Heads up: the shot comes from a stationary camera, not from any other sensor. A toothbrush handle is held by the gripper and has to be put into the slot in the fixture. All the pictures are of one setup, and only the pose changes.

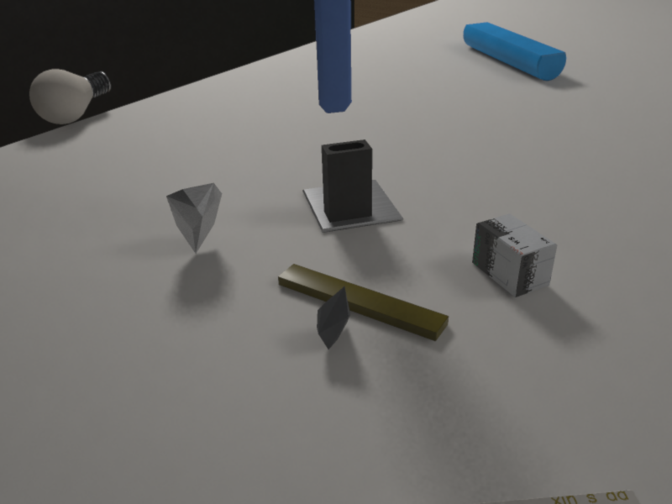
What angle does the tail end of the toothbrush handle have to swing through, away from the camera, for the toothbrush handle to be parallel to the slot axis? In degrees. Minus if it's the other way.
0

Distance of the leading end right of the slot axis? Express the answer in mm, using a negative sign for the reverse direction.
-4.9

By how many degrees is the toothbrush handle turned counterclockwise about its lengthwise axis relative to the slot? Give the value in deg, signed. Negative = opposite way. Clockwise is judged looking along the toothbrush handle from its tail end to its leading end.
-2

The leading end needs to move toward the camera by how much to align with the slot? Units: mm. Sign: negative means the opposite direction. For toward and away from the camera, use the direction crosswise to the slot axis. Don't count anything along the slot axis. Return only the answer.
-3.8

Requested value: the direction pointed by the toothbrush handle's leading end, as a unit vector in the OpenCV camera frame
[0.03, 0.84, 0.54]

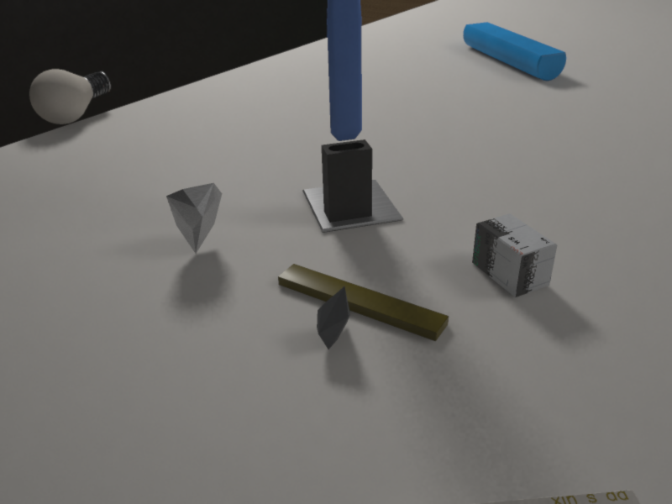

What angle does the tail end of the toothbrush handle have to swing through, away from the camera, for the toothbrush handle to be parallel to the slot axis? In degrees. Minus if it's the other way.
0

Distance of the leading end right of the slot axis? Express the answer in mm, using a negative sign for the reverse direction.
0.0

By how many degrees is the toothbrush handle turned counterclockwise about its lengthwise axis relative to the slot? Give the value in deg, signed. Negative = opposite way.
0

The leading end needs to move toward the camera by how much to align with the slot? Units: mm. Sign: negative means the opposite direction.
0.0

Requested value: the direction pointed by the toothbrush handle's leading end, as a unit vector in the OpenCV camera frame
[0.03, 0.84, 0.54]

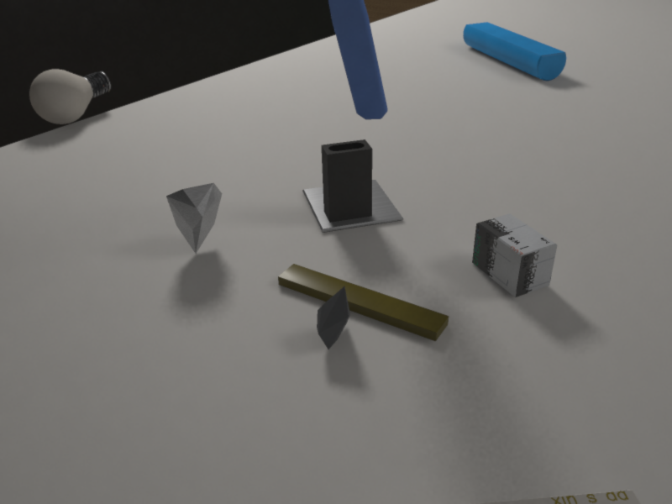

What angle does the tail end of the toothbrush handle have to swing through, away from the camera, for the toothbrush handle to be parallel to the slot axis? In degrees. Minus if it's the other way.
21

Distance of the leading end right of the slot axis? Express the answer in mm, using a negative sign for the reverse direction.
13.1

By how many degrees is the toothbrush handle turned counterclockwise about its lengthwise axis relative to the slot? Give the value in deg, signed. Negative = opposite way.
-30

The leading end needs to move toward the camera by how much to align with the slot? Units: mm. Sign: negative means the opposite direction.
5.7

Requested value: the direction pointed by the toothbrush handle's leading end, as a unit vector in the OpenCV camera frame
[0.22, 0.58, 0.79]

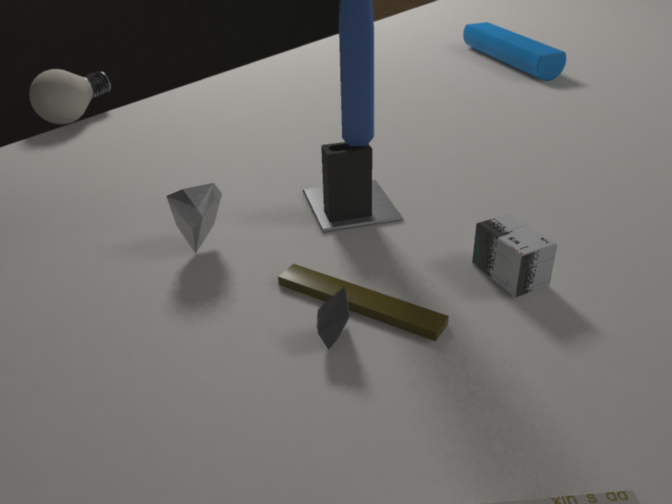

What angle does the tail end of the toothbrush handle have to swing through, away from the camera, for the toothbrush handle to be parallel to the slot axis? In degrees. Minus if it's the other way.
-1

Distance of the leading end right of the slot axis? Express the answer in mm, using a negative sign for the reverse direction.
5.6

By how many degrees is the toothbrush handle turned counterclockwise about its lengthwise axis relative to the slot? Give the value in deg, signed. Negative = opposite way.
-14

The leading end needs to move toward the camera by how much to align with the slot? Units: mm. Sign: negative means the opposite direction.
0.5

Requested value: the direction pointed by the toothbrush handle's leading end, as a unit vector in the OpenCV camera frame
[0.03, 0.85, 0.53]

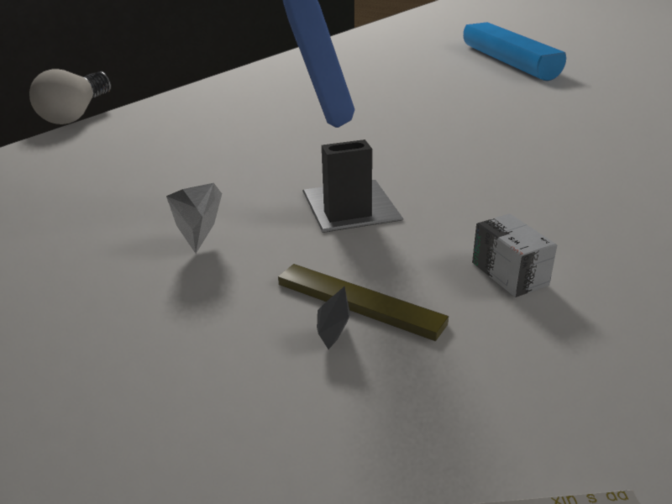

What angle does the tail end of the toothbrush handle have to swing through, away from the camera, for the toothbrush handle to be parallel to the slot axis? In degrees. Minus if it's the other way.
5

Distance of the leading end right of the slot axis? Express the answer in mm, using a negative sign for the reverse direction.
-1.2

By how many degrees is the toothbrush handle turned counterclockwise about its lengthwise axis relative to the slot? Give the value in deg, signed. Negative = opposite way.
13

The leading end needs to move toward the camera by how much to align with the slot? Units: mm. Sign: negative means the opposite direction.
5.6

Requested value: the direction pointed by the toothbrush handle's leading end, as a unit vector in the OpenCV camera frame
[0.32, 0.75, 0.58]

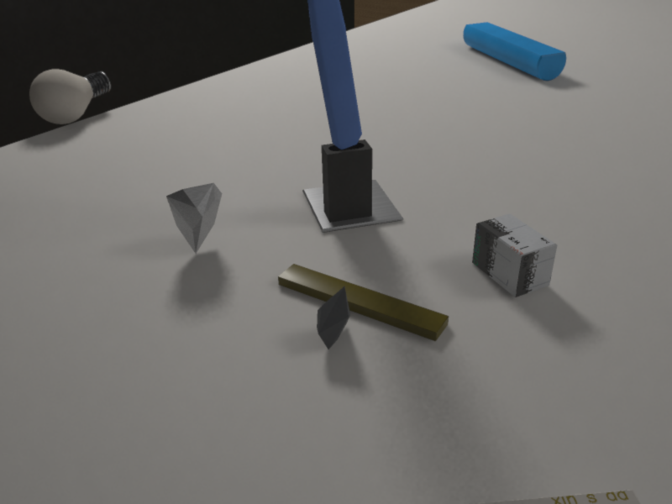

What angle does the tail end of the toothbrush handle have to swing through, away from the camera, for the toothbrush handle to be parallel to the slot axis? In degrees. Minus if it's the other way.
5

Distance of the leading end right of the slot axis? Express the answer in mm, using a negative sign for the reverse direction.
0.9

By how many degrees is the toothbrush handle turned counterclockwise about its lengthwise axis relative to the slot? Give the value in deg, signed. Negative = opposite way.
10

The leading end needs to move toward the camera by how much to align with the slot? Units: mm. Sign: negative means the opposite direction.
-3.3

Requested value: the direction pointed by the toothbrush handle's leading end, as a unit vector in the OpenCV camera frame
[0.17, 0.78, 0.60]

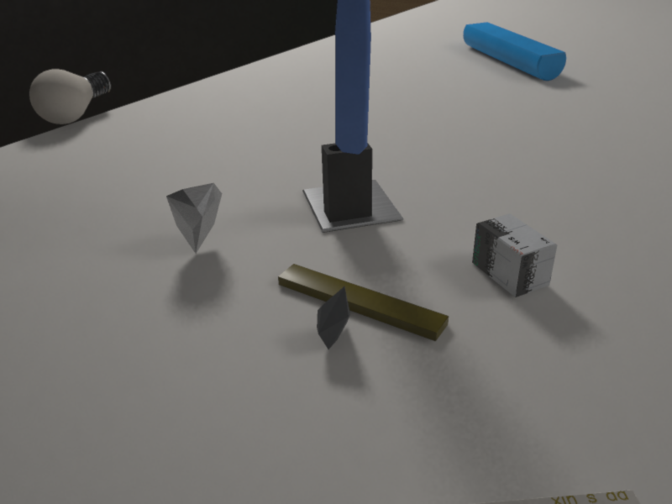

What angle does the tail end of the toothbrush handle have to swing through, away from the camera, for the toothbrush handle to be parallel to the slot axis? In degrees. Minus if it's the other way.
5

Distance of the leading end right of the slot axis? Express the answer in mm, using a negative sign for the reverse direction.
2.1

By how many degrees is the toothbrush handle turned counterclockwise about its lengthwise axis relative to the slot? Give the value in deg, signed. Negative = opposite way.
-31

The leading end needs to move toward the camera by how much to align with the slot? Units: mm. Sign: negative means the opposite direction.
-8.8

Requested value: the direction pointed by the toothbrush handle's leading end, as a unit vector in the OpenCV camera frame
[0.00, 0.79, 0.62]

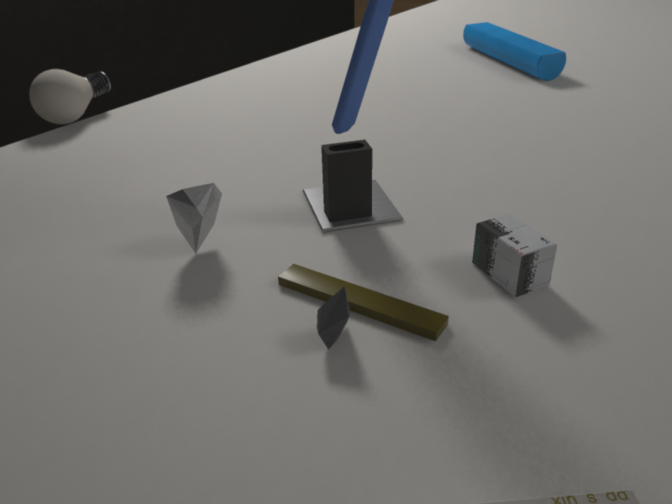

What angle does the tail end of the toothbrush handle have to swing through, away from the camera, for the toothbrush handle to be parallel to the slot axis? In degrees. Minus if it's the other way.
6

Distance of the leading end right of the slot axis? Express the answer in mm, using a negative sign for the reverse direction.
-2.4

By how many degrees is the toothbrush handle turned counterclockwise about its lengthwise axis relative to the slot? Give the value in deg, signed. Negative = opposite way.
37

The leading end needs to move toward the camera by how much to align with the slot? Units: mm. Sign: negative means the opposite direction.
-0.2

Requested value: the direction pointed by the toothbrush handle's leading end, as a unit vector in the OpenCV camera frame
[-0.26, 0.75, 0.60]
